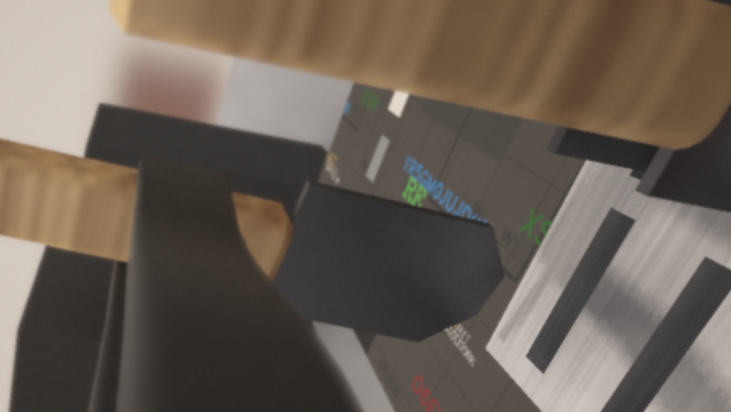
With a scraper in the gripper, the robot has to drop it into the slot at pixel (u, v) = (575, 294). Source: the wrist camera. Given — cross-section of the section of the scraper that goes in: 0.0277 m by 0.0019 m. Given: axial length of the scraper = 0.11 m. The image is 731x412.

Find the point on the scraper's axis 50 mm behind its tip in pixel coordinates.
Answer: (237, 239)

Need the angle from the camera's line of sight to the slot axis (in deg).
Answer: 46°

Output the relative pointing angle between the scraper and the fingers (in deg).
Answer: 90°

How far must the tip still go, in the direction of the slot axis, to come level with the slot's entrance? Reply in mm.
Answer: 7.7 mm

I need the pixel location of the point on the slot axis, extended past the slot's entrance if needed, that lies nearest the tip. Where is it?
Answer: (535, 287)

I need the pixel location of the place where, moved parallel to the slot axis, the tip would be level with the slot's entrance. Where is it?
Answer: (525, 300)

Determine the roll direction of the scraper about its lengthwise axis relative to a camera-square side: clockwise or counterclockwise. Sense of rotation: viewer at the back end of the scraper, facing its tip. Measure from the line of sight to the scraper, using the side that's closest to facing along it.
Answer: Clockwise

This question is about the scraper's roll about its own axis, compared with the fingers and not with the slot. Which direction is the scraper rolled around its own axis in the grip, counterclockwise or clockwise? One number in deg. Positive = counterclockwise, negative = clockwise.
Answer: 0

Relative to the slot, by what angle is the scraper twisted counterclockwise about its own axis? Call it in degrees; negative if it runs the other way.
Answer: -7

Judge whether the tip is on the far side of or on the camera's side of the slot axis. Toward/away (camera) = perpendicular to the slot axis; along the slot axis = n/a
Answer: Far side

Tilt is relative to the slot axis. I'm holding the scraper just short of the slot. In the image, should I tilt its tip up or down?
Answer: Up

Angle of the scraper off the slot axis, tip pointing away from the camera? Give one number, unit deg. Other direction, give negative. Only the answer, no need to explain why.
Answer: 1
